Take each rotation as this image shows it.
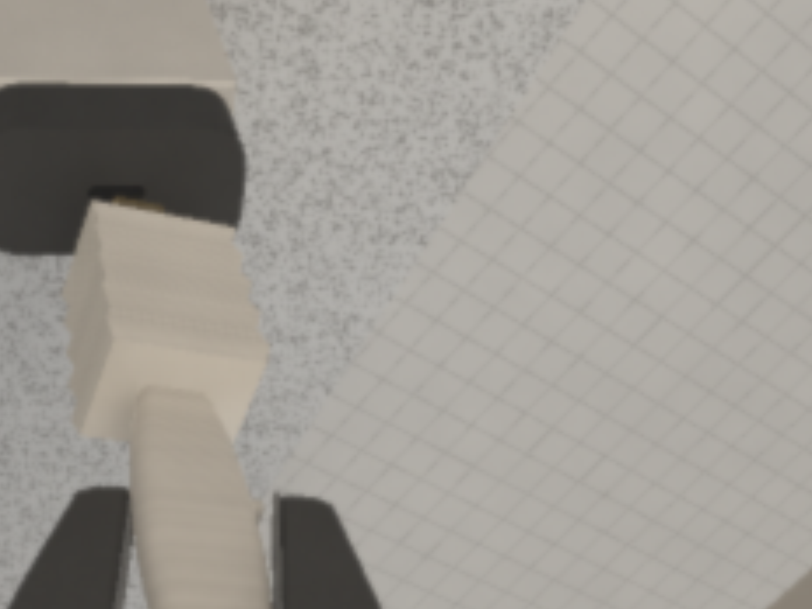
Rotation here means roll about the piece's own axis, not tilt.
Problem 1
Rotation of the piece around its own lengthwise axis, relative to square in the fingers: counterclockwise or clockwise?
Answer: clockwise
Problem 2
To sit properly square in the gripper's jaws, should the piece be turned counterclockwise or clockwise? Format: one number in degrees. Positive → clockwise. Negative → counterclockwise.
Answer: -16
